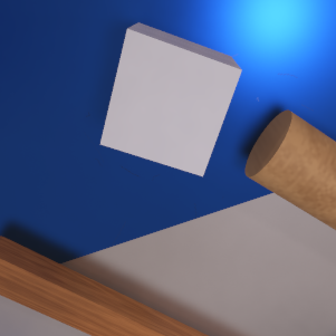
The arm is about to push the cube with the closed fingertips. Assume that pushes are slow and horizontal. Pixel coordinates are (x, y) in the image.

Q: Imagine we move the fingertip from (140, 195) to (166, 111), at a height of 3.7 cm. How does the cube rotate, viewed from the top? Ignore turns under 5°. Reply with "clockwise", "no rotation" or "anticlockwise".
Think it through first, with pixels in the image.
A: In the image, it goes mostly up.
The center of mass is at (169, 97). Projected to the push's height, it's at (168, 104).
The push's line passes through the center of mass.
Pushing up, through the center of mass, slides it with almost no turn.
Answer: no rotation
